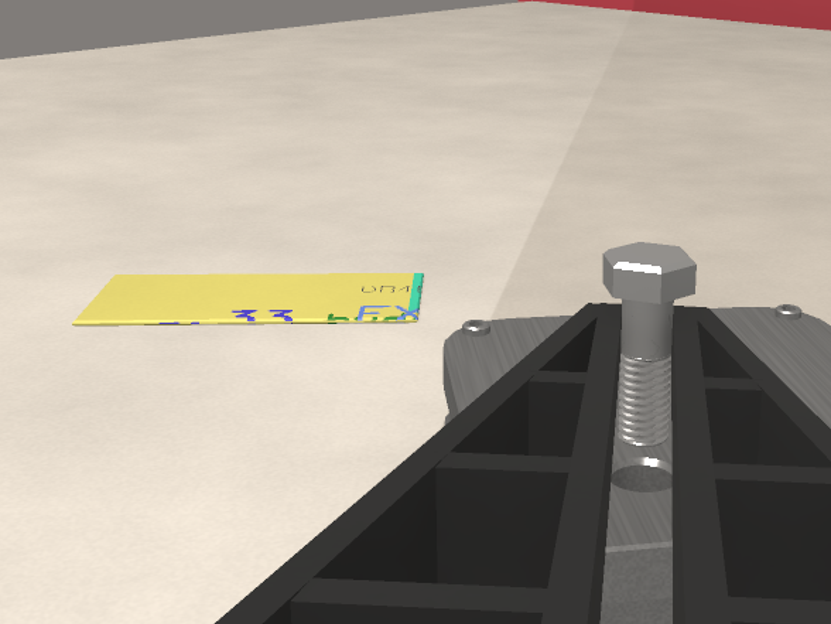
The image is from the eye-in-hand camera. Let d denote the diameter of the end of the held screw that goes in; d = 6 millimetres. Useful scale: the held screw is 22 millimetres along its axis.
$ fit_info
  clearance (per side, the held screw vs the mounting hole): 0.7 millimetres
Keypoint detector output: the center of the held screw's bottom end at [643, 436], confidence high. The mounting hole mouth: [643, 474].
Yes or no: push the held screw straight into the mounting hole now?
Yes. It's lined up and straight, so guide it straight in.
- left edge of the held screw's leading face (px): [618, 435]
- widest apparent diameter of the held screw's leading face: 50 px
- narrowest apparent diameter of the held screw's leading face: 21 px
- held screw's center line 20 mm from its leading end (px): [648, 272]
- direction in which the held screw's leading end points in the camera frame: [-0.02, 0.96, 0.29]
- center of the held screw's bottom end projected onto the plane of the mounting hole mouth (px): [641, 472]
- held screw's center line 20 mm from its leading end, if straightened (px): [649, 272]
